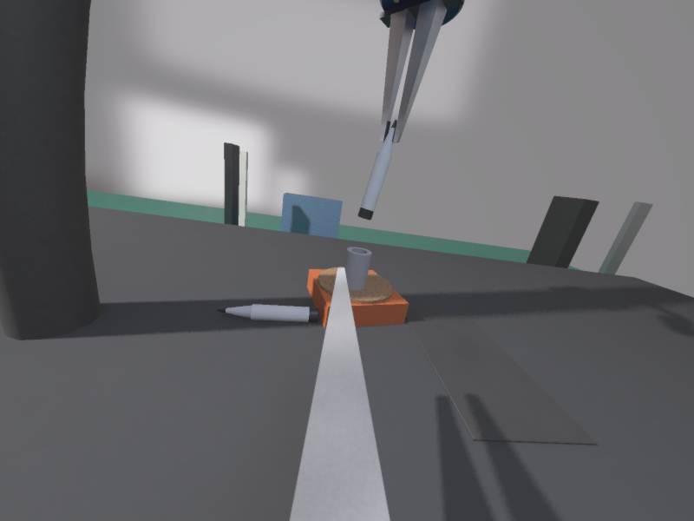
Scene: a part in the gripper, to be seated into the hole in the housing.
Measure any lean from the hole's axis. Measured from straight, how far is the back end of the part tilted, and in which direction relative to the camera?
5°, away from the camera
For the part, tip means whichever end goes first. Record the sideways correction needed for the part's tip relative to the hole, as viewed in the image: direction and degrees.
Right, 8°
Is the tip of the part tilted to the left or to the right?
The tip is tilted to the left.
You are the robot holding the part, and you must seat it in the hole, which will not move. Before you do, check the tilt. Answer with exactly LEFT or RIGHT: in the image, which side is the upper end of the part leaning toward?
RIGHT
